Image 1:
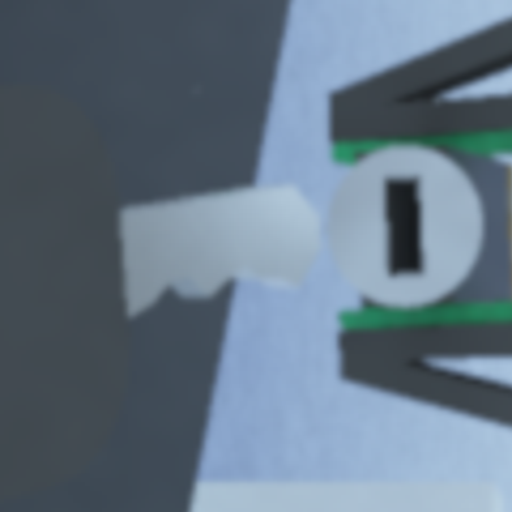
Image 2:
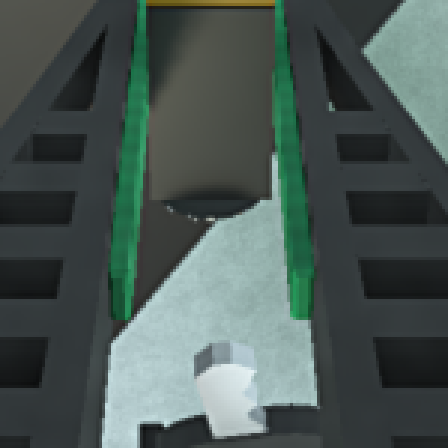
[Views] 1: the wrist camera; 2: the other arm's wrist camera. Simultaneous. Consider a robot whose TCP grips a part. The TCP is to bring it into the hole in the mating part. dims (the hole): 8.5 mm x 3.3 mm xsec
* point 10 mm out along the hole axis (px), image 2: (211, 244)
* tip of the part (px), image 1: (307, 232)

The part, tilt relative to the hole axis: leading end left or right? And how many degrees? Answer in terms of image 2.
left, 7 degrees

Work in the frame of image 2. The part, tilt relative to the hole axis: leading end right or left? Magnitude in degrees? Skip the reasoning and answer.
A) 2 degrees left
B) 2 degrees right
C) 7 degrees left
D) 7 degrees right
C

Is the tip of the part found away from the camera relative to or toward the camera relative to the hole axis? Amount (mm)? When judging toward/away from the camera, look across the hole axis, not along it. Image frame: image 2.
0 mm

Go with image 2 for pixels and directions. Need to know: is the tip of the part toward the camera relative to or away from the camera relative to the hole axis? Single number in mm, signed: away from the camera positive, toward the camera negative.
0

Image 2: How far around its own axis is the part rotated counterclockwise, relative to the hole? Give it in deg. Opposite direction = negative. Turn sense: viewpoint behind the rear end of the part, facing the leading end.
-3
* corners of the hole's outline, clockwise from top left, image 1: (383, 178), (420, 175), (424, 274), (387, 276)
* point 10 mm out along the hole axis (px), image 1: (372, 222)
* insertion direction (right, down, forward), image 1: [0.32, 0.00, 0.95]

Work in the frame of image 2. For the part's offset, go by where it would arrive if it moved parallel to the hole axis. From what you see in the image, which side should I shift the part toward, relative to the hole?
The left

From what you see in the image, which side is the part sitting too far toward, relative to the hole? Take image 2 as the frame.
The right
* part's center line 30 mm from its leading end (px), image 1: (35, 284)
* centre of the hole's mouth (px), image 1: (403, 226)
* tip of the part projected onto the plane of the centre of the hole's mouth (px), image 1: (399, 242)
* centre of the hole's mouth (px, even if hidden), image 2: (210, 173)
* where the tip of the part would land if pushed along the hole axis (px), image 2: (222, 171)

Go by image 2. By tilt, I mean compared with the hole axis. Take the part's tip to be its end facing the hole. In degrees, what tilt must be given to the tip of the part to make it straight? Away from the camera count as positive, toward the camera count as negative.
+20°
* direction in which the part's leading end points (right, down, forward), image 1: [0.62, -0.14, 0.78]
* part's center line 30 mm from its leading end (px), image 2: (246, 442)
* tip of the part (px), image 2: (221, 353)
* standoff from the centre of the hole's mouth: 27 mm
